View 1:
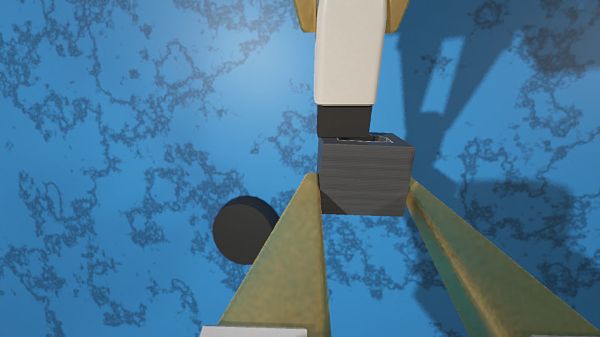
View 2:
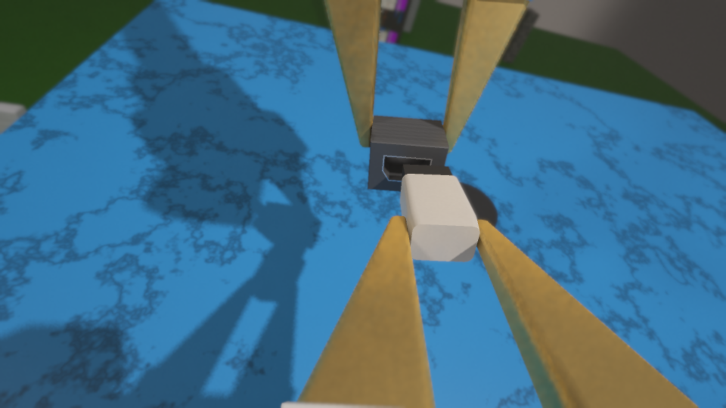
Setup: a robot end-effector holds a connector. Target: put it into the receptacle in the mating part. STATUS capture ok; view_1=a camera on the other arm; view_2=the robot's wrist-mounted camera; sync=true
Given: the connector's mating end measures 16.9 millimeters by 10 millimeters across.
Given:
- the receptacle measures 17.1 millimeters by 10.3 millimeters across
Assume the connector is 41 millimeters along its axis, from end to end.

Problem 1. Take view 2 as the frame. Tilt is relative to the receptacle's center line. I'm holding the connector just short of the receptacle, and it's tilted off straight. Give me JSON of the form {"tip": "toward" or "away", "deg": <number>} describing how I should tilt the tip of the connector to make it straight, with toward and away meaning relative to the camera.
{"tip": "toward", "deg": 7}
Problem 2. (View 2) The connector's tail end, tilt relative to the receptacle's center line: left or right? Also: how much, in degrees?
right, 3°
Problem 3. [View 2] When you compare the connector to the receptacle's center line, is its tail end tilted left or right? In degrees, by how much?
right, 3°
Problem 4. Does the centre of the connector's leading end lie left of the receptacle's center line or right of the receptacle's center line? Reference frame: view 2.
right
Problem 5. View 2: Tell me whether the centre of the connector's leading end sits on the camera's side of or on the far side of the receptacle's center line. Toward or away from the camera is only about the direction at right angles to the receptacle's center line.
far side
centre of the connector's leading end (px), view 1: (340, 132)
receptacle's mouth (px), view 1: (362, 137)
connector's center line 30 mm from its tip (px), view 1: (347, 37)
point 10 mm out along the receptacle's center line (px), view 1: (365, 108)
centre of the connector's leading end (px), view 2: (424, 177)
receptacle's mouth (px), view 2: (405, 169)
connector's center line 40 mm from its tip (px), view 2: (443, 242)
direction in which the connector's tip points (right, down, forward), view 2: [0.03, -0.50, 0.87]
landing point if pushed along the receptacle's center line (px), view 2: (423, 175)
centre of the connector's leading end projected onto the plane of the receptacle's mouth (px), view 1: (340, 135)
